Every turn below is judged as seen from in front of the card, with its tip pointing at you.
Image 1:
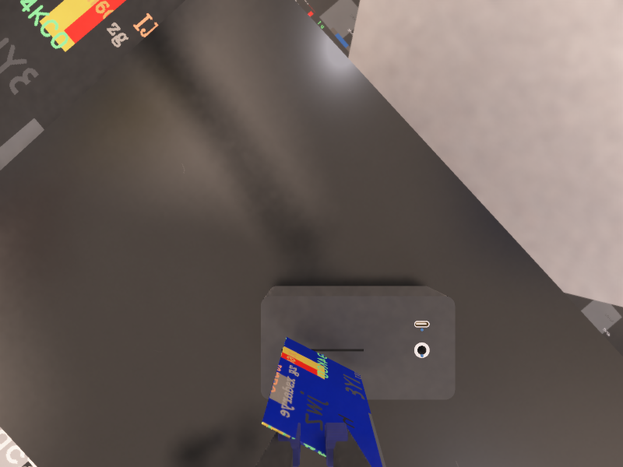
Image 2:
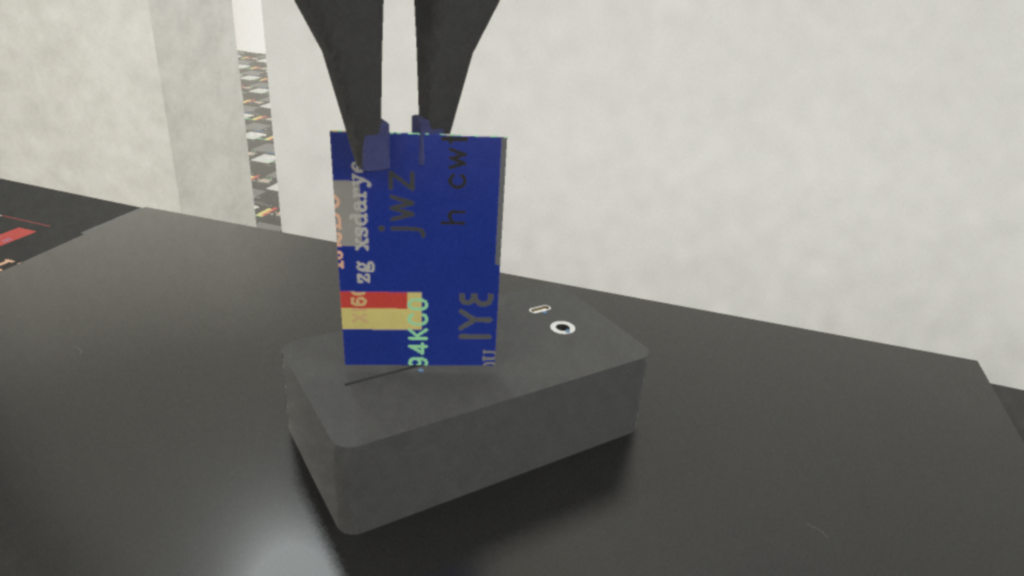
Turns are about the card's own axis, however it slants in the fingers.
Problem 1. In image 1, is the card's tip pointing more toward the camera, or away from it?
Away
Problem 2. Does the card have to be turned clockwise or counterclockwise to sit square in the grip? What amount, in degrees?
27° clockwise
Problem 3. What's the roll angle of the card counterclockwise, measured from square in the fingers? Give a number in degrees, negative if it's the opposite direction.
27
